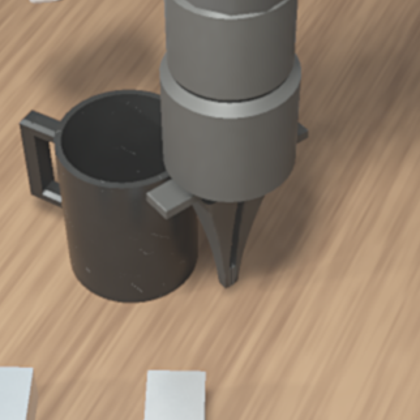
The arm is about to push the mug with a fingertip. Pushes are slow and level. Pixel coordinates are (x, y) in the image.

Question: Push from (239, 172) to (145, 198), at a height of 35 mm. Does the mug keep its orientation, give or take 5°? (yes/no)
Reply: yes
